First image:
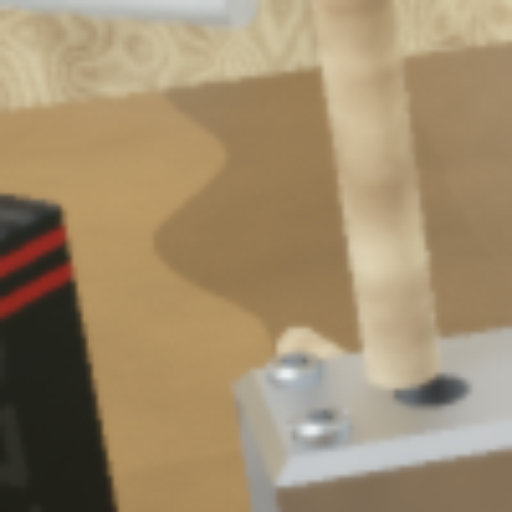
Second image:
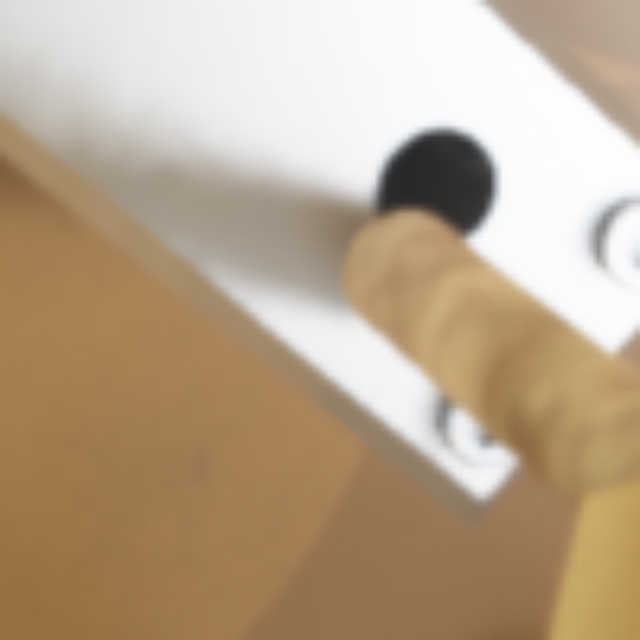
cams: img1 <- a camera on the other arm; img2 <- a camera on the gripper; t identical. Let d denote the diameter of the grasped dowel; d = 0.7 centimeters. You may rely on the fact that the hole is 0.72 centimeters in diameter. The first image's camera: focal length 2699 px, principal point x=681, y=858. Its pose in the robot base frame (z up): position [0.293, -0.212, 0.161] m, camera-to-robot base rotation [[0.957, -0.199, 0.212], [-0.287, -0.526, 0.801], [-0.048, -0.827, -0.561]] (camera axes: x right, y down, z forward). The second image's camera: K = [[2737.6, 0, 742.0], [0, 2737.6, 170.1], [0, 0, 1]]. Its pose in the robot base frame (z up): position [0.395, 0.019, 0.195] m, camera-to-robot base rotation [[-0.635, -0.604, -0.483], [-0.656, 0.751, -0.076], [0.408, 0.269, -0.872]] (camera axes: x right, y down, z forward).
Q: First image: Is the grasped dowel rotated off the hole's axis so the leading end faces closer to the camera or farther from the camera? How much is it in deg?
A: Farther, 3°
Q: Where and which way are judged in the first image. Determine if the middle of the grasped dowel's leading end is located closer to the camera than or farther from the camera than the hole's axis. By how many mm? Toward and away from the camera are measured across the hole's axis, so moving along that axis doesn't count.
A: Farther, 4 mm
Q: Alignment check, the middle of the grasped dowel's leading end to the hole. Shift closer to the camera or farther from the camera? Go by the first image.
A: Closer
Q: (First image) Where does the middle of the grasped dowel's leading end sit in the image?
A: x=404, y=371
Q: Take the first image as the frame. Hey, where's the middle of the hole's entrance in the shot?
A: x=431, y=391
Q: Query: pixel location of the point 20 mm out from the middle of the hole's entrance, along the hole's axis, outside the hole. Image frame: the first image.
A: x=409, y=183
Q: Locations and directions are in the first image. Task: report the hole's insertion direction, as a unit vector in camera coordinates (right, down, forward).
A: [0.05, 0.83, 0.56]
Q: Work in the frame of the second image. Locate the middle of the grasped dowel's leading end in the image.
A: x=403, y=272
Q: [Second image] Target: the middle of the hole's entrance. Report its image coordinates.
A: x=438, y=189
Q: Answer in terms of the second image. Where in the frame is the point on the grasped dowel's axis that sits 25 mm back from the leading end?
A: x=587, y=424
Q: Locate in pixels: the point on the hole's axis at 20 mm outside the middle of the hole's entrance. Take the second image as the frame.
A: x=566, y=302
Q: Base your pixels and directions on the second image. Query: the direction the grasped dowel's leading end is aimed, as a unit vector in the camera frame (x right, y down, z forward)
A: [-0.45, -0.25, 0.85]
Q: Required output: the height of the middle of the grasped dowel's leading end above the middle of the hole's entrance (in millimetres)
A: 0 mm
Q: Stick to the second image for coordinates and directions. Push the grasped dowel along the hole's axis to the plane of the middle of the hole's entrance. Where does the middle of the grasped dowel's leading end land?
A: x=401, y=270
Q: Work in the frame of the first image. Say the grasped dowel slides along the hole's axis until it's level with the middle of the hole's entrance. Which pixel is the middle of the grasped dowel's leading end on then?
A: x=404, y=374
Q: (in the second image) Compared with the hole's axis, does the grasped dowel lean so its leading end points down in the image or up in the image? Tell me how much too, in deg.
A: 0°
